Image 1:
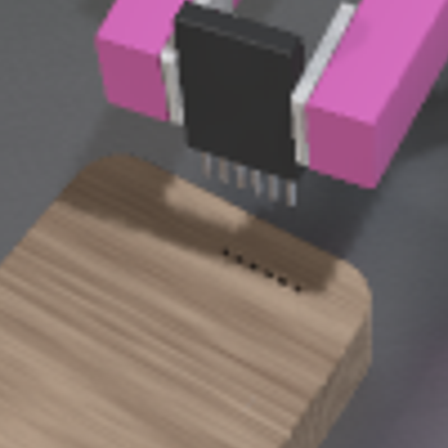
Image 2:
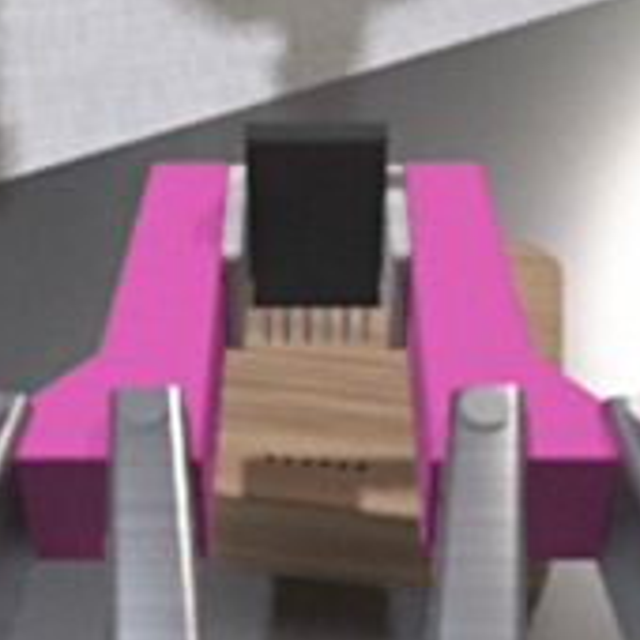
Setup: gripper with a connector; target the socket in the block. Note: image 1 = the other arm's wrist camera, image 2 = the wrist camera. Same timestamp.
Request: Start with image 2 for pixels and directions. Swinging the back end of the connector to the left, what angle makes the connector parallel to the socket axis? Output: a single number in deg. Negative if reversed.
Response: 0
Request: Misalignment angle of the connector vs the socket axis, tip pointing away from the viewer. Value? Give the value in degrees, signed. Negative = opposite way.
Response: +3
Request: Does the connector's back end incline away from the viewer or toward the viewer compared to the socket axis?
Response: toward
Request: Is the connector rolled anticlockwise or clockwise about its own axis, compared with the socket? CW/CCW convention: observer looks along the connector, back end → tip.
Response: anticlockwise
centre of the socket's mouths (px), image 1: [261, 269]
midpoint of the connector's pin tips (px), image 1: [249, 188]
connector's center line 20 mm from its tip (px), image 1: [242, 95]
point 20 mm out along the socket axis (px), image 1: [253, 193]
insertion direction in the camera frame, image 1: [0.00, 0.68, 0.73]
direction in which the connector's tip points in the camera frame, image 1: [-0.01, 0.71, 0.70]
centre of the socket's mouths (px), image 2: [315, 462]
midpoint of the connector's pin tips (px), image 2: [316, 340]
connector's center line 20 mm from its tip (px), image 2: [316, 221]
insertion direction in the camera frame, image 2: [0.00, 0.80, 0.60]
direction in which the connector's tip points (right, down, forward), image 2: [0.00, 0.77, 0.64]
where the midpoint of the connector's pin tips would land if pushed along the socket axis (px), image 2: [316, 458]
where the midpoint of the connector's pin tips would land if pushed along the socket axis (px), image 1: [259, 273]
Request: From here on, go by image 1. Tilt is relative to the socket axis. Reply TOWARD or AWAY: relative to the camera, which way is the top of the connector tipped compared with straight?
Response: AWAY
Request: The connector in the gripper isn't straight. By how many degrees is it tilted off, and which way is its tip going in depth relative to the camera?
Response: 2°, tip toward the camera
